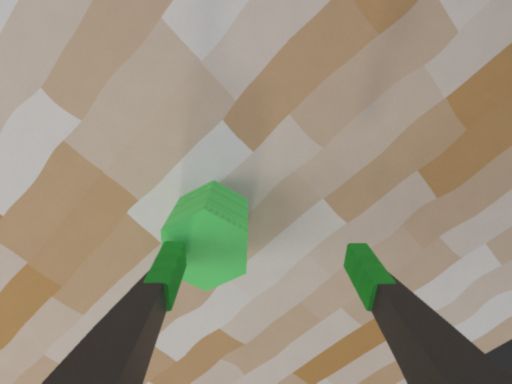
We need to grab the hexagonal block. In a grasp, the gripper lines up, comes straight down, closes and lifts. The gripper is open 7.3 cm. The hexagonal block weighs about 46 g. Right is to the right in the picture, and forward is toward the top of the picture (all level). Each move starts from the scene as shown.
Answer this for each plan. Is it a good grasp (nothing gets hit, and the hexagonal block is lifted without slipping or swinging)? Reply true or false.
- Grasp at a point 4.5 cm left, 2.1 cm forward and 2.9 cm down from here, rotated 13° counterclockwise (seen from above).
false
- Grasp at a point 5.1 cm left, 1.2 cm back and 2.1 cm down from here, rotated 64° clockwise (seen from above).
false
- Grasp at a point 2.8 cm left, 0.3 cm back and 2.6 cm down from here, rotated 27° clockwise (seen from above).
true
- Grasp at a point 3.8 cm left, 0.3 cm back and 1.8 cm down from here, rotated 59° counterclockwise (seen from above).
true
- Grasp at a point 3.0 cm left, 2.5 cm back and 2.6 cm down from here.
false
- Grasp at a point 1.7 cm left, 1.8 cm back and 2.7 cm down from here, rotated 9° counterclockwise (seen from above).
false
